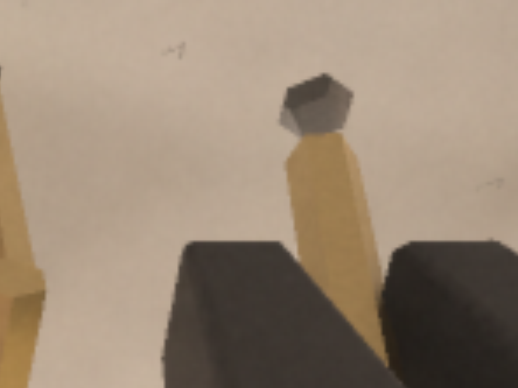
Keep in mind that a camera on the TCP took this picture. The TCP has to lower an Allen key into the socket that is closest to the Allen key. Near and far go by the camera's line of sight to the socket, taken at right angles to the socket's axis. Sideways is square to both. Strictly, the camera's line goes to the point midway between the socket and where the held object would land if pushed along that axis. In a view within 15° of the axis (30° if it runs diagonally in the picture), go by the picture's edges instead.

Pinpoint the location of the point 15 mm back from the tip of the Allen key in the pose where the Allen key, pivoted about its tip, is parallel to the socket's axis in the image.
(374, 266)
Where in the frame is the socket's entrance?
(315, 108)
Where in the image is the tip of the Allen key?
(320, 158)
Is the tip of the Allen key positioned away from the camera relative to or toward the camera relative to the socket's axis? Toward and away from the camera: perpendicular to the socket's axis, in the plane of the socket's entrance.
toward
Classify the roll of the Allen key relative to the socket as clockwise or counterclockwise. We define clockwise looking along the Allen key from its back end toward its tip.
clockwise
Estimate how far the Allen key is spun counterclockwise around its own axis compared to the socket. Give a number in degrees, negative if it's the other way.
-19
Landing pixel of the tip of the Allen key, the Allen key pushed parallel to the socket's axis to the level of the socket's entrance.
(290, 99)
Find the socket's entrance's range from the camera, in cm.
14.7 cm
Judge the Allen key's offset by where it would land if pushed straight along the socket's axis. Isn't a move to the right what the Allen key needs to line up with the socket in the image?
Yes
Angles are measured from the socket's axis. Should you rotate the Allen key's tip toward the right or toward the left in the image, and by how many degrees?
Toward the left, 7°
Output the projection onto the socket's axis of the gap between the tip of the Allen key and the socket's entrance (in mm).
9.8
